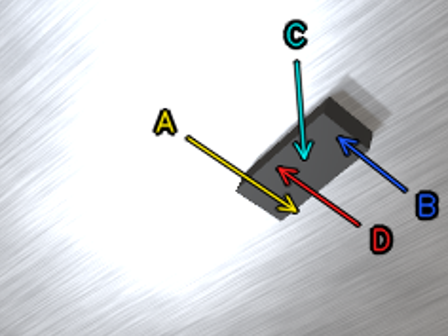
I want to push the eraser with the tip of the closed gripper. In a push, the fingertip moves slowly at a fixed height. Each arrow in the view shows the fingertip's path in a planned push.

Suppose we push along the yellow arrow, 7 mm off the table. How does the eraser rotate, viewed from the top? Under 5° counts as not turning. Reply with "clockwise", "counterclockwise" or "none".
counterclockwise
